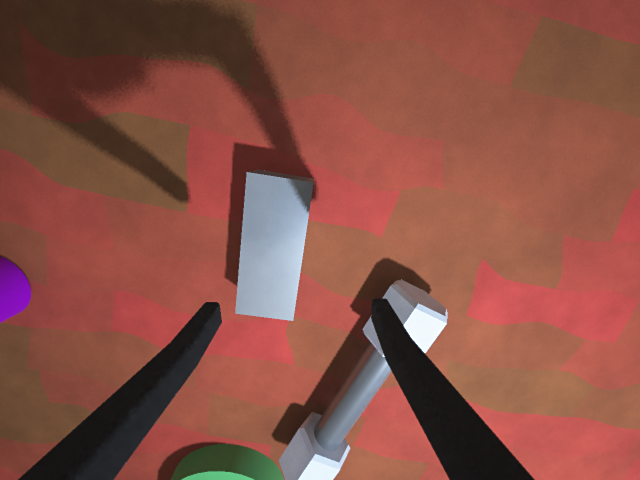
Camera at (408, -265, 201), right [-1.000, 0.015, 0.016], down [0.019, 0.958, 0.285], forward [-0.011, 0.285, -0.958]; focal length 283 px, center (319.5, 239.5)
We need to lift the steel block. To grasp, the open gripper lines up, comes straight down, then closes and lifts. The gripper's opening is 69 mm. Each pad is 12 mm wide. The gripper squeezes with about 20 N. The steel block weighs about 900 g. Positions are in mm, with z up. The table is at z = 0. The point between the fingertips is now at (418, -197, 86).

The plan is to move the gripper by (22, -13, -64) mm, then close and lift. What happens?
It's held firmly, and lifts cleanly.

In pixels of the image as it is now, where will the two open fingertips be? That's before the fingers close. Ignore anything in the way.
(216, 244) and (321, 242)

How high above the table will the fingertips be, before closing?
22 mm

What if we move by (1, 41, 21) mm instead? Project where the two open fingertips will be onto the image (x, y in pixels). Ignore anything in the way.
(213, 423) and (374, 419)

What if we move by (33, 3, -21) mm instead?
(171, 297) and (301, 295)
